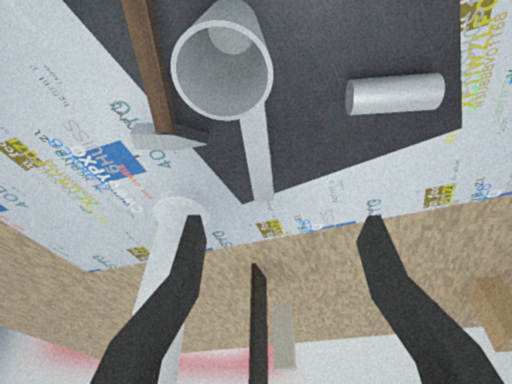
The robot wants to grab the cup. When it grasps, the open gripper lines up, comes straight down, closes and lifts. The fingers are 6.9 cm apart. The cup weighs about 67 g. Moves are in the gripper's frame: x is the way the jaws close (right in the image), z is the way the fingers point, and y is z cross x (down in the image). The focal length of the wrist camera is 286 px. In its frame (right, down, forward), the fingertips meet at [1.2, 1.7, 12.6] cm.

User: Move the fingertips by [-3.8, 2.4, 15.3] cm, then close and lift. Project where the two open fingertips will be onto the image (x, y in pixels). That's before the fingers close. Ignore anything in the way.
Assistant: [188, 101] and [268, 101]

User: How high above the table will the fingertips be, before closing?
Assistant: 7.9 cm

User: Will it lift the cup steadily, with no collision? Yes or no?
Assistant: No
